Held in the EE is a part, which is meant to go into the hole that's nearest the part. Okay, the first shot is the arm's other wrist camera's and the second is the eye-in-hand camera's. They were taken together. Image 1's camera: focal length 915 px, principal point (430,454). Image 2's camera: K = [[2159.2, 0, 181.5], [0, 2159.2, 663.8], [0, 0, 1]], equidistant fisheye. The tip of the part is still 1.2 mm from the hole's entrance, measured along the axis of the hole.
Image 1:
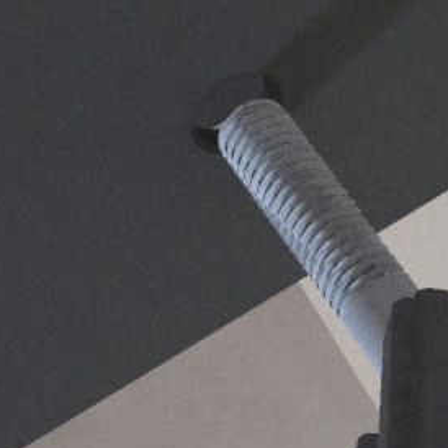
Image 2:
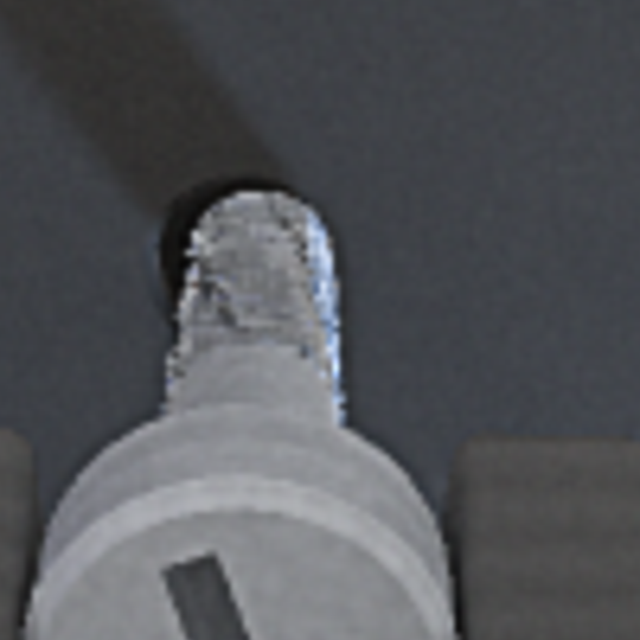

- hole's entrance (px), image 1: (237,113)
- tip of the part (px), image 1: (251,128)
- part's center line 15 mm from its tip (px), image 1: (325,231)
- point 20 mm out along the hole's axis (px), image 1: (334,258)
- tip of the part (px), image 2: (260,257)
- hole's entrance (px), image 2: (238,265)
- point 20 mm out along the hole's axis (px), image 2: (239,404)
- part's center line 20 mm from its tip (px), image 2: (254,387)
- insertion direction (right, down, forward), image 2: [0.02, -0.49, 0.87]
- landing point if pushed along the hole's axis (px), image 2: (260,249)
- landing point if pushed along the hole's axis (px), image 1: (245,120)

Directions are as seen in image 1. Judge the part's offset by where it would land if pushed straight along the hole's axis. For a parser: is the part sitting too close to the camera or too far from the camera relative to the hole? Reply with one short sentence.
It is too far from the camera.

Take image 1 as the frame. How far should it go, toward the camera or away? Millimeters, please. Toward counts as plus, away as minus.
+1.5 mm

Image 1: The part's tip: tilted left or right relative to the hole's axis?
left

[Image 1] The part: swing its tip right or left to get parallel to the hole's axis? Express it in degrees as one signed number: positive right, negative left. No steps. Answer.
2
